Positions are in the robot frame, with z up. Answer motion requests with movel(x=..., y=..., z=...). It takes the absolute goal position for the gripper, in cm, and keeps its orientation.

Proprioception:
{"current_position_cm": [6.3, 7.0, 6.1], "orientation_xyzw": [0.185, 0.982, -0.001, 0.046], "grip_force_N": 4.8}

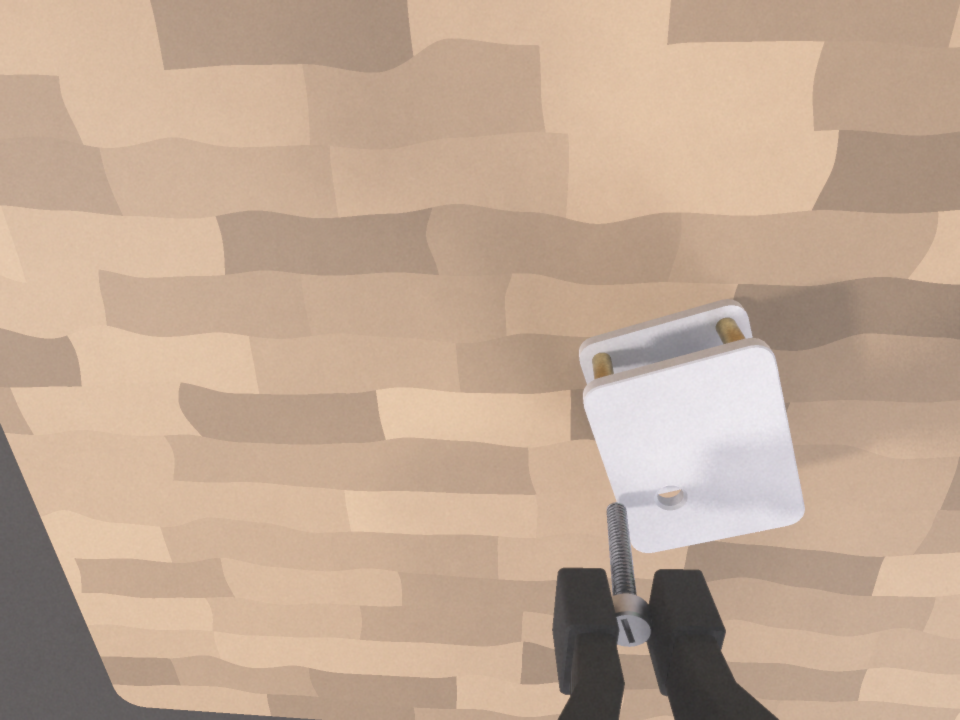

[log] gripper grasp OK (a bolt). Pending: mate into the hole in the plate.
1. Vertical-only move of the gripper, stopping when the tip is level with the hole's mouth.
movel(x=6.3, y=7.0, z=5.8)
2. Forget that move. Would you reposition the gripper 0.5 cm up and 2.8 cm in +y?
movel(x=6.3, y=9.8, z=6.6)
